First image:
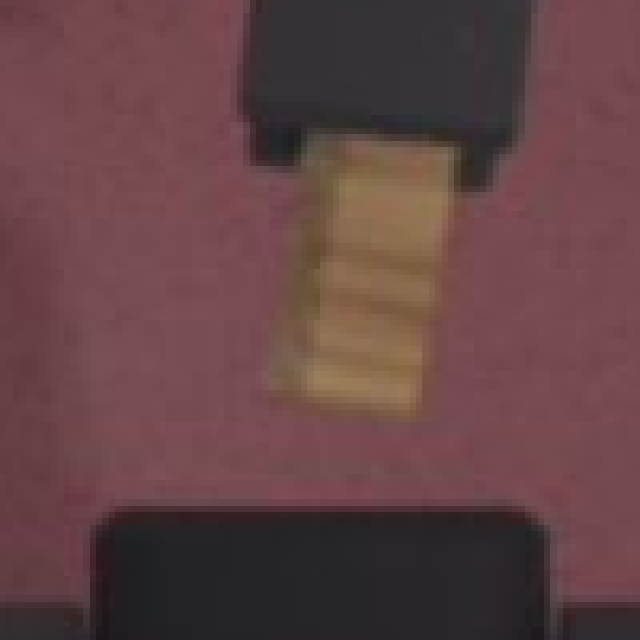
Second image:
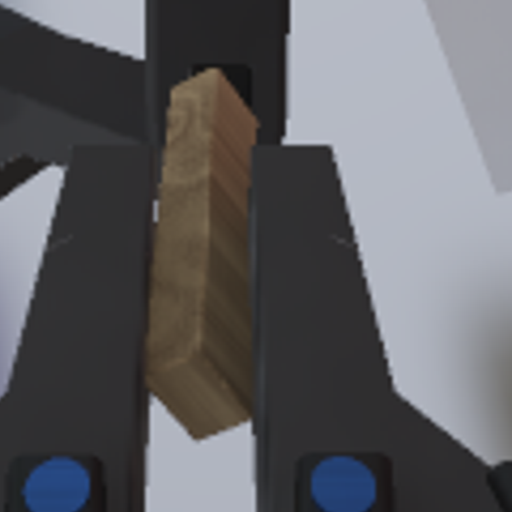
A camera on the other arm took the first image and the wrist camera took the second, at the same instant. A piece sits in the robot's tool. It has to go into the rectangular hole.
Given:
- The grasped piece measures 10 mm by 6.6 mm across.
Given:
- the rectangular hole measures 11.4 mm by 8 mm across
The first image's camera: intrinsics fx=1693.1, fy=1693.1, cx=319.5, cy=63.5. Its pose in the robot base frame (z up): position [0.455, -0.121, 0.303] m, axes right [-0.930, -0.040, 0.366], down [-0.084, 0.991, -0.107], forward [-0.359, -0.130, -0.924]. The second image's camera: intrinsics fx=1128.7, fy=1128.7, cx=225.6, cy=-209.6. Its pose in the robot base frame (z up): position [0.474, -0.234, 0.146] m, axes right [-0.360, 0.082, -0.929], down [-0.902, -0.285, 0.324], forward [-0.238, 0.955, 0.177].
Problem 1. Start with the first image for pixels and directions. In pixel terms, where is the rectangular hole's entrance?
(397, 507)
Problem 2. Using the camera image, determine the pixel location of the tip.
(337, 406)
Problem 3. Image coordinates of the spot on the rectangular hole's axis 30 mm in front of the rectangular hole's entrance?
(393, 110)
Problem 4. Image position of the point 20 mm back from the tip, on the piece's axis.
(381, 144)
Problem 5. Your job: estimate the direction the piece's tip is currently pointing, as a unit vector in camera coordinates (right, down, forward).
[-0.17, 0.97, -0.18]
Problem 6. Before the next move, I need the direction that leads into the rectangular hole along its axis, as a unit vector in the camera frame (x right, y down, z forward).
[0.00, 0.97, -0.23]
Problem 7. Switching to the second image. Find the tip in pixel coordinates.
(214, 104)
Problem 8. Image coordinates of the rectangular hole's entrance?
(221, 106)
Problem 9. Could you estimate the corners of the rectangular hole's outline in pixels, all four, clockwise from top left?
(190, 66), (252, 66), (251, 145), (190, 145)
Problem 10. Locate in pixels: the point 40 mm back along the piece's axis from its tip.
(197, 396)
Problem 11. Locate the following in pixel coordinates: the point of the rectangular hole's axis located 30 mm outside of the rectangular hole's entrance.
(225, 255)
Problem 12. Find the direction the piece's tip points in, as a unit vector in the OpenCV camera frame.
[0.03, -0.41, 0.91]
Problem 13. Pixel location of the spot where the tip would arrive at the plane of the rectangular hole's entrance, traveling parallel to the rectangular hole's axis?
(214, 75)
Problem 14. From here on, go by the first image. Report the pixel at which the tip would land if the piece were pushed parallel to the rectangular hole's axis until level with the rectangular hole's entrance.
(337, 508)
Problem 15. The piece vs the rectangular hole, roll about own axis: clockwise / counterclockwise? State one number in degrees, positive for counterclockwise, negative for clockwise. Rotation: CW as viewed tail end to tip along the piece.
32
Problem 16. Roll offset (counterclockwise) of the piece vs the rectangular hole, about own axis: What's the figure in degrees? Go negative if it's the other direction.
32
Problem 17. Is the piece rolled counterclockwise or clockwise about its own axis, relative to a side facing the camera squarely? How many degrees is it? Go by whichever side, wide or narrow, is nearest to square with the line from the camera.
counterclockwise, 32 deg
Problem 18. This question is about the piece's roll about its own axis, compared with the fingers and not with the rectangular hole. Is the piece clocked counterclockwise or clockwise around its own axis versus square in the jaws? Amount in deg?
counterclockwise, 32 deg
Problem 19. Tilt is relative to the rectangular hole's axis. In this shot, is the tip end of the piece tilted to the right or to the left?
It's tilted to the left.
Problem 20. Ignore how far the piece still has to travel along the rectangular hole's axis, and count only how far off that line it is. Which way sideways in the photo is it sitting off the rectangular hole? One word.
left
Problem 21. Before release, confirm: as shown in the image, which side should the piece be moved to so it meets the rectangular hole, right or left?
Right
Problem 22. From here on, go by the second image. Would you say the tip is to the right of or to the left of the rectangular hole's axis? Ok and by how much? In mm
left, 0.8 mm
